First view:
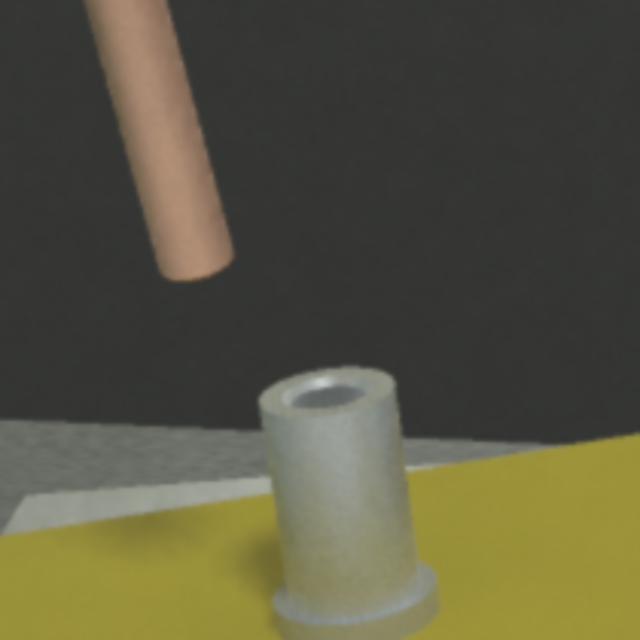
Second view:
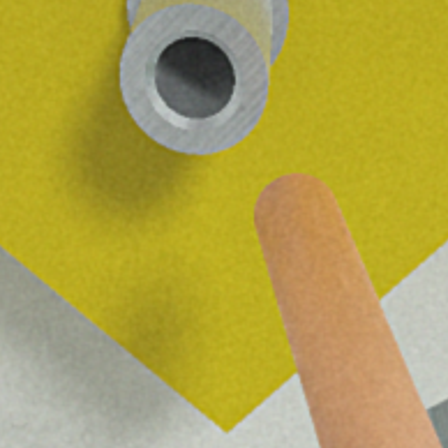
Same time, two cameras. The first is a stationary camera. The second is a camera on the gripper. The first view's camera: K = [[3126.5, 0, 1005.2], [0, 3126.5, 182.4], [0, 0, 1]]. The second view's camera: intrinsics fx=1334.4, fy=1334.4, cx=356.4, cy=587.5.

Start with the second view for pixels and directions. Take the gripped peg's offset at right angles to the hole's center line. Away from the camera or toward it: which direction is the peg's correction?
Toward the camera.
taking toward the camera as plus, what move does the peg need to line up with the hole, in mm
+5.5 mm
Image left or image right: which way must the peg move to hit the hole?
Image left
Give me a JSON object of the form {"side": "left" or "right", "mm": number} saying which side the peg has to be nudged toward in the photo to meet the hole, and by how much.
{"side": "left", "mm": 12.4}
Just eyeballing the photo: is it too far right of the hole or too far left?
It's too far right.
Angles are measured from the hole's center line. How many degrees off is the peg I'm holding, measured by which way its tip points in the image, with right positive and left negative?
-8°
